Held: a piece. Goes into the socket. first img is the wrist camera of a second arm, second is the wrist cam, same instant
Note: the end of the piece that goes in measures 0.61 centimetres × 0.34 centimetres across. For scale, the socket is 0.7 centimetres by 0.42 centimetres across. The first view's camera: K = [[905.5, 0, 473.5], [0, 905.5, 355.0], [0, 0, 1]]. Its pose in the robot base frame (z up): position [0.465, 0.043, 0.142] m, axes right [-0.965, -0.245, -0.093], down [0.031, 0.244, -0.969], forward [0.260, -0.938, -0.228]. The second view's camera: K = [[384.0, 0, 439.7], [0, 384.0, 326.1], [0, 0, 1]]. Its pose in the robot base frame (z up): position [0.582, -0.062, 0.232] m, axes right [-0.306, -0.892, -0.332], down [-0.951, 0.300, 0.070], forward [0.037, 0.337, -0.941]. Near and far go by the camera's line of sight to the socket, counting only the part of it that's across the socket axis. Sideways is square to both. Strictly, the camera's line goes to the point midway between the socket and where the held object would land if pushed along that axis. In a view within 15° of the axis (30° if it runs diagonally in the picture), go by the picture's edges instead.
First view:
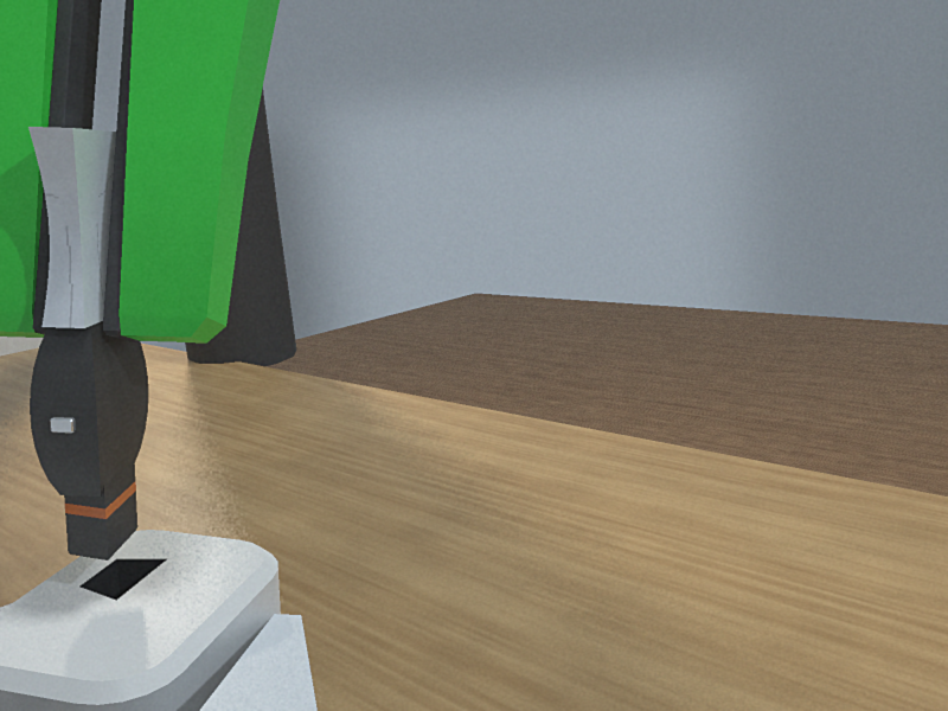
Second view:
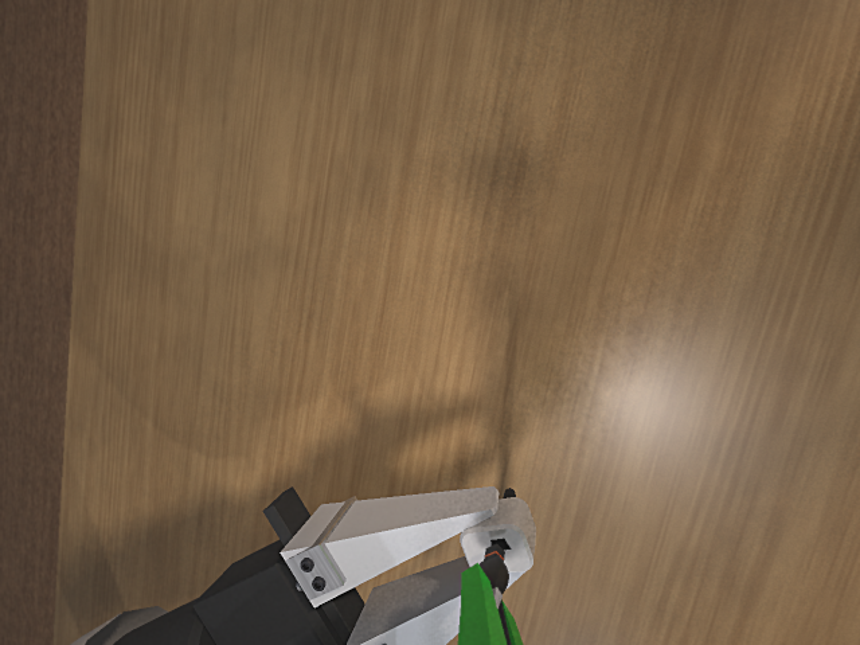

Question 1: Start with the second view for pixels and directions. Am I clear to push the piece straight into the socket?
No. Swing the piece's back end 3° left, pivoting on its leading end. Twist it 14° clockwise, as seen from its back end. Shift the piece 1.2 mm right. Then slide it straight in.
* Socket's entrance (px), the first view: [120, 575]
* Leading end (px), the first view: [101, 544]
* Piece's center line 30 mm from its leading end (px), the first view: [79, 154]
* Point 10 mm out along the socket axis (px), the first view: [108, 458]
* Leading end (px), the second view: [494, 550]
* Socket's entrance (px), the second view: [499, 544]
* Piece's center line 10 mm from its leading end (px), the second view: [490, 574]
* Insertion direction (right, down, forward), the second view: [0.30, -0.17, 0.94]
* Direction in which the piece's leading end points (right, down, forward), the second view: [0.25, -0.16, 0.95]
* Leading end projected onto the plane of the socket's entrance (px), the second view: [496, 543]
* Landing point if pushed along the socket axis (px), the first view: [105, 580]

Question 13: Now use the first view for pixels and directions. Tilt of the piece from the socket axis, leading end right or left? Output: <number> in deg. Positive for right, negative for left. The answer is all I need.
-2

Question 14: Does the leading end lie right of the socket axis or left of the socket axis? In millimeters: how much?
Left, 1.1 mm
